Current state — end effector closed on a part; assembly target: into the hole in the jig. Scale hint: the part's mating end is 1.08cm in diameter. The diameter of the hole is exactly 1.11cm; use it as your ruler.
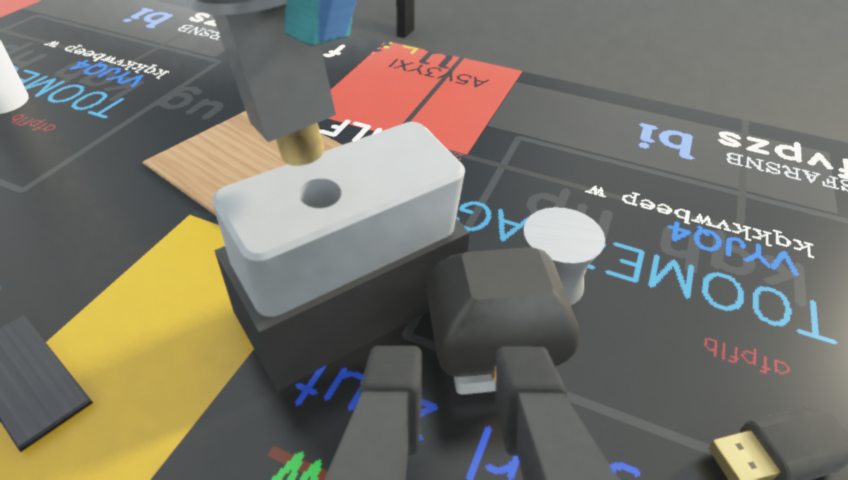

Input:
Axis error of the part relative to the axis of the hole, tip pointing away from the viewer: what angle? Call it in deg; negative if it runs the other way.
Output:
-10
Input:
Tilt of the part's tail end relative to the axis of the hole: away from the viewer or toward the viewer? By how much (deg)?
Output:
away, 10°
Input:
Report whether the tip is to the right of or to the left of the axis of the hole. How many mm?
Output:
left, 3.3 mm
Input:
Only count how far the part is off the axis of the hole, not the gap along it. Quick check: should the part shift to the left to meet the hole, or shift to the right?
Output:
It should shift to the right.
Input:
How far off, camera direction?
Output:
3.8 mm too far from the camera.
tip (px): [303, 154]
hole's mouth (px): [320, 193]
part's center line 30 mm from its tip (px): [269, 36]
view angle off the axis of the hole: 45°
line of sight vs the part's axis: 59°
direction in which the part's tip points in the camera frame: [0.10, 0.74, 0.67]
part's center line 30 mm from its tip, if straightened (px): [291, 45]
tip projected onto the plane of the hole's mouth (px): [306, 183]
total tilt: 13°
